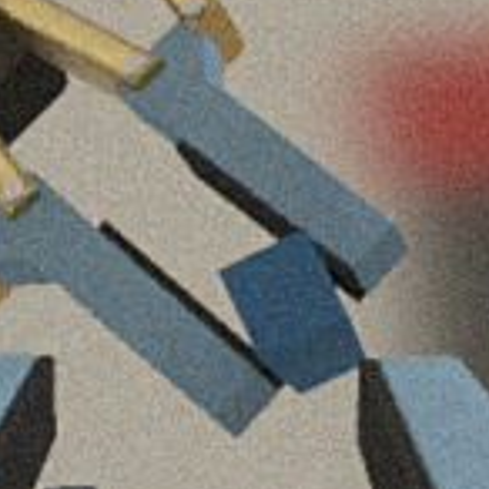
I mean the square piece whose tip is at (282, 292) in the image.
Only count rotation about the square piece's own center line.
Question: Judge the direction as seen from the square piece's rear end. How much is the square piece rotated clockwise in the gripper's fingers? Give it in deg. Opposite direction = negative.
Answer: -22

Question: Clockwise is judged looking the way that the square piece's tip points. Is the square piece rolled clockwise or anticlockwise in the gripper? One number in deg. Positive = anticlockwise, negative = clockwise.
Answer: 22

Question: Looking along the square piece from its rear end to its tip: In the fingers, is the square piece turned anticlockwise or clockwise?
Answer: Anticlockwise

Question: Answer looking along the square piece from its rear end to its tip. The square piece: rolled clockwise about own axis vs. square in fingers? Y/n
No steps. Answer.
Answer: No
